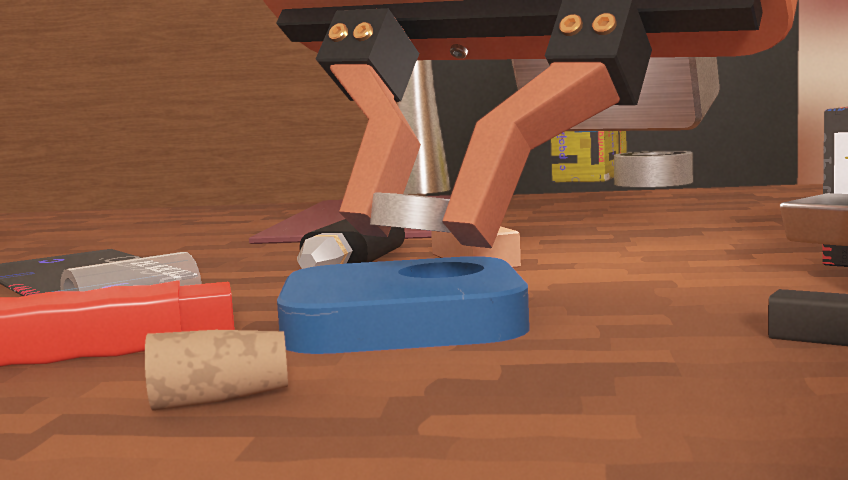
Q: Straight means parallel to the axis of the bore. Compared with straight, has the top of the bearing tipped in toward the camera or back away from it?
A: It has tipped 8 degrees back away from the camera.

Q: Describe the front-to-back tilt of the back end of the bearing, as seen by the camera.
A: Leaning away from the camera

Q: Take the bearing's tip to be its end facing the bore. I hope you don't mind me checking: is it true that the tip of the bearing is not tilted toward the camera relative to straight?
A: No

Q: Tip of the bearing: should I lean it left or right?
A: Right.

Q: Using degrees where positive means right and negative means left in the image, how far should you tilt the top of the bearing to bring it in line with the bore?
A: -9°

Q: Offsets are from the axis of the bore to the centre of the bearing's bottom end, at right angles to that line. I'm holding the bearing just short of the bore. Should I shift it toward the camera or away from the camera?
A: I should shift it away from the camera.

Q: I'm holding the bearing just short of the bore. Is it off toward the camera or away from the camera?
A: It's off toward the camera.

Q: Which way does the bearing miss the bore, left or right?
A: left

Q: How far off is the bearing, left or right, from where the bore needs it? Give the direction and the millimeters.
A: 6.0 mm left

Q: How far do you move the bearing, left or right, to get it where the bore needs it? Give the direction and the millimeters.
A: 6.0 mm right
